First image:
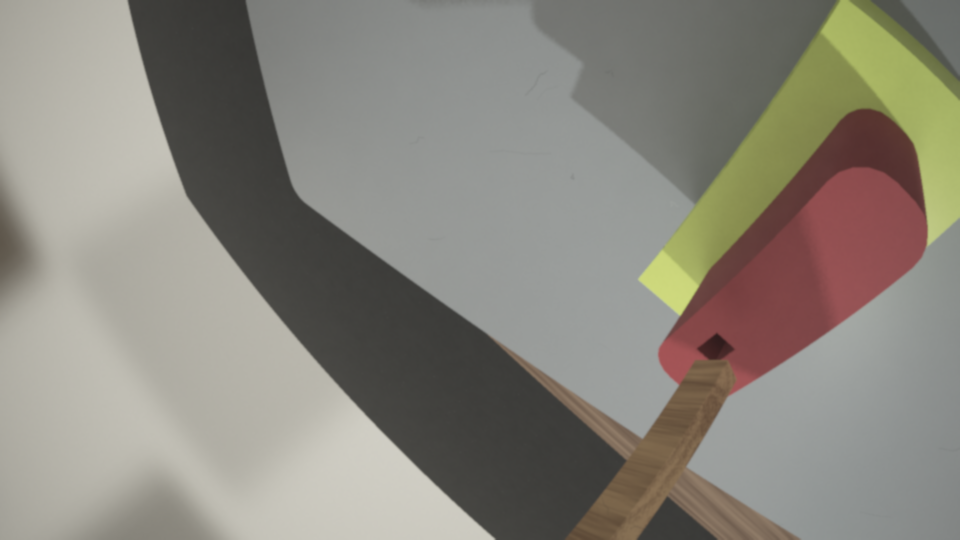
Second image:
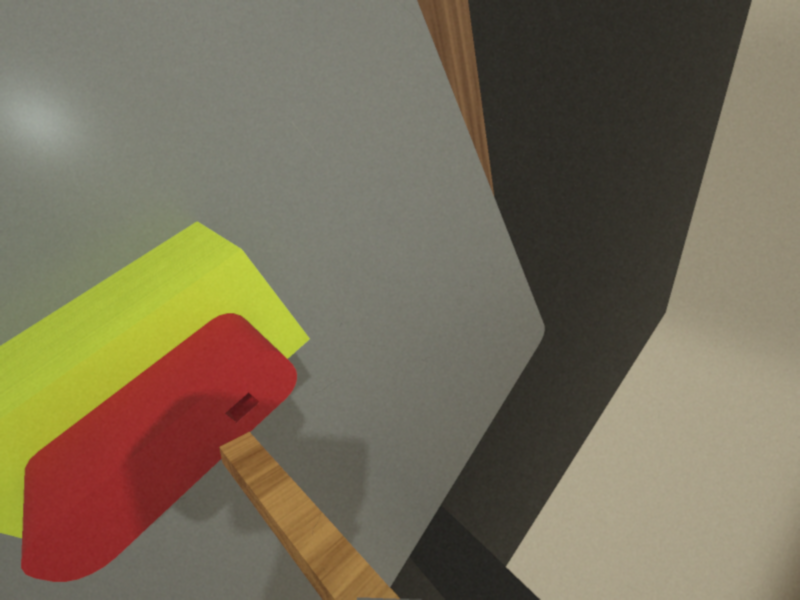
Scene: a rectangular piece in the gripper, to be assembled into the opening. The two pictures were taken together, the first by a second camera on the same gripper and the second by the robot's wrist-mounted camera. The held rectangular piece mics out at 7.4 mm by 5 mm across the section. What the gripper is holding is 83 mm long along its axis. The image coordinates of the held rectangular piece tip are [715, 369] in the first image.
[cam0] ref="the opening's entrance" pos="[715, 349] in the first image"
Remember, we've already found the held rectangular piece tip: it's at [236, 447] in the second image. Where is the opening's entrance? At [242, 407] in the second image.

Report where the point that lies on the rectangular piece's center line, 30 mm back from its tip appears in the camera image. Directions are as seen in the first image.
[629, 501]
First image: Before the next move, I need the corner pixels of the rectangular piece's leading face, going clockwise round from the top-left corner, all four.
[695, 359], [727, 359], [736, 379], [704, 378]
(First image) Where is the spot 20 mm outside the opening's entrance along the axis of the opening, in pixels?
[674, 420]
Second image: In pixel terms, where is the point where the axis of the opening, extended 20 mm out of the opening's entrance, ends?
[274, 452]
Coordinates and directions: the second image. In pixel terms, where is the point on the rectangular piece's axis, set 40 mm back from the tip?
[332, 565]
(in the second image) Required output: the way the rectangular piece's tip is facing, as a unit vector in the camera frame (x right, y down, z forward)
[-0.73, -0.28, 0.63]
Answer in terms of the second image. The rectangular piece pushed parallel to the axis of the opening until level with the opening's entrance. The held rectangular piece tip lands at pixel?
[222, 425]
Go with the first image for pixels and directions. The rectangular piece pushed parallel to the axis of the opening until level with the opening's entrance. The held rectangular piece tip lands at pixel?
[733, 336]
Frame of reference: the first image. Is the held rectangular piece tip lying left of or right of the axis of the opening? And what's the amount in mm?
Right, 2.1 mm
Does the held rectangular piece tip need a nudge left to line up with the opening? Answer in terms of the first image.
Yes
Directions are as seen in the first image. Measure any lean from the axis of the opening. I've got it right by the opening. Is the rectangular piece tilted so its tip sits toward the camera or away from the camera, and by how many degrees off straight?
Tip toward the camera, 4°
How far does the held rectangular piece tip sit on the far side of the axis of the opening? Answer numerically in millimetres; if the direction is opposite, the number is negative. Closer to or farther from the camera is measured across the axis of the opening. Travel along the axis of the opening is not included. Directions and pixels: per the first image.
-5.9
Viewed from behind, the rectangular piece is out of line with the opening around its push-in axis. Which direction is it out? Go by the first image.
Clockwise
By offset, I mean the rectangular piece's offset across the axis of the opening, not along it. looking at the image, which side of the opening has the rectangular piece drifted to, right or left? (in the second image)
left
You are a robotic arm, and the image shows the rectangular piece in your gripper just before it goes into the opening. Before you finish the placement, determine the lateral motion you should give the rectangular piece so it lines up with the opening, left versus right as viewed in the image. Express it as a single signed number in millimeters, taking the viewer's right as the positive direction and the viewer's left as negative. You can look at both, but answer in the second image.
+6.2 mm
